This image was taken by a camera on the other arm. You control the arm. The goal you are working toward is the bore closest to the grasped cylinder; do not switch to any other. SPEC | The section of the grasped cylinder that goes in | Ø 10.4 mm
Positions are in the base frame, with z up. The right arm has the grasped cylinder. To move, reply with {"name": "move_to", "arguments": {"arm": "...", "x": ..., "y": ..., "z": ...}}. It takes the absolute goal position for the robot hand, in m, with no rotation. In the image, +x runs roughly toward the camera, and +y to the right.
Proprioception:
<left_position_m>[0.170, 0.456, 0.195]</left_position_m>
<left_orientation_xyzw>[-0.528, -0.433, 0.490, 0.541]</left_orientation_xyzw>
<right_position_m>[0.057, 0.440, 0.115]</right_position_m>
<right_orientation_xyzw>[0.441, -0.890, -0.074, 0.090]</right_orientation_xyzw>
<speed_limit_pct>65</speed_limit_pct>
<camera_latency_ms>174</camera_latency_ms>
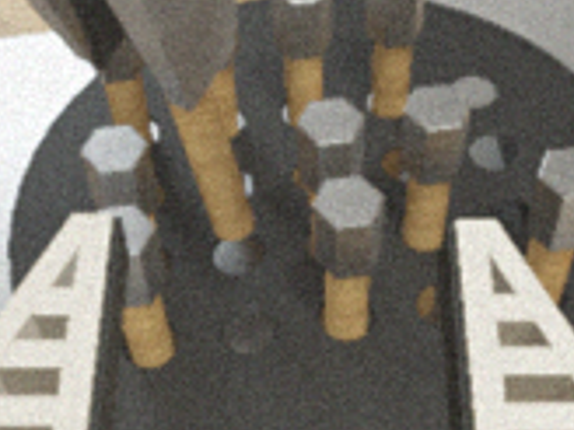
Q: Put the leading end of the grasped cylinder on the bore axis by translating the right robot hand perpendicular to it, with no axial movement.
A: {"name": "move_to", "arguments": {"arm": "right", "x": 0.057, "y": 0.440, "z": 0.115}}

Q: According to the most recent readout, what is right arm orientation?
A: [0.441, -0.890, -0.074, 0.090]

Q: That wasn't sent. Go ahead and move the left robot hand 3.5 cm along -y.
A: {"name": "move_to", "arguments": {"arm": "left", "x": 0.170, "y": 0.421, "z": 0.195}}
